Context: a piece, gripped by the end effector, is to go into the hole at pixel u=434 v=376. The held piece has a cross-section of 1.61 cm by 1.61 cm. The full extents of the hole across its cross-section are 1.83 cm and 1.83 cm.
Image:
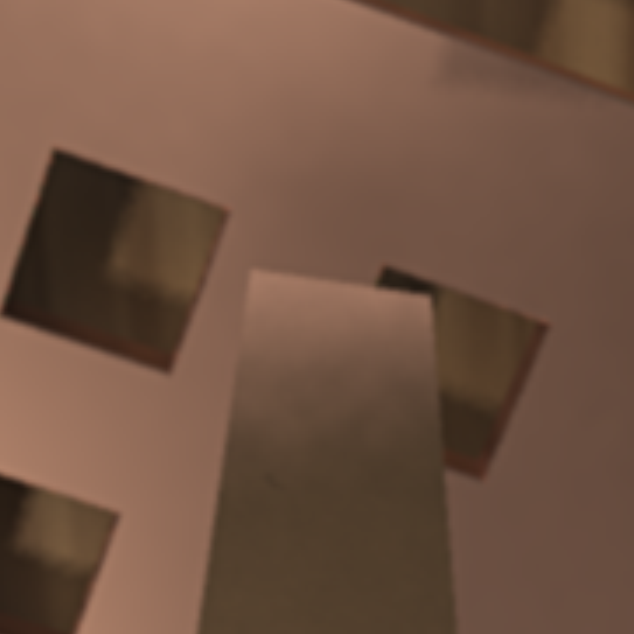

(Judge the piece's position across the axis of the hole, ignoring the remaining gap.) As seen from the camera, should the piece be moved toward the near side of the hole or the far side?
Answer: far

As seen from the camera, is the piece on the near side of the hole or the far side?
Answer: near

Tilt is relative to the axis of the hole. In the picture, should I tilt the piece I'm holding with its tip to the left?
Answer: Yes

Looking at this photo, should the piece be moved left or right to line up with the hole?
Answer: It should be moved right.

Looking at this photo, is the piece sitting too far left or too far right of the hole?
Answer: It's sitting too far left.

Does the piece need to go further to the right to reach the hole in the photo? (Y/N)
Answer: Y

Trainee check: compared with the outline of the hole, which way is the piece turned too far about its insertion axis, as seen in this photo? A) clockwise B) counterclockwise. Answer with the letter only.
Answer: B

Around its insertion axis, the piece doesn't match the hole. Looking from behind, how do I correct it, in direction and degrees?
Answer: Clockwise by 11.8°

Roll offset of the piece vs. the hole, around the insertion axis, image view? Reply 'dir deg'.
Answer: ccw 11.8

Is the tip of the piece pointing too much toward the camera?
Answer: Yes

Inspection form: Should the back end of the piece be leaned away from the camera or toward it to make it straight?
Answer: The back end should be leaned 2.5° toward the camera.

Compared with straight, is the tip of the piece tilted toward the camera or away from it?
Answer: The tip is tilted 2.5° toward the camera.
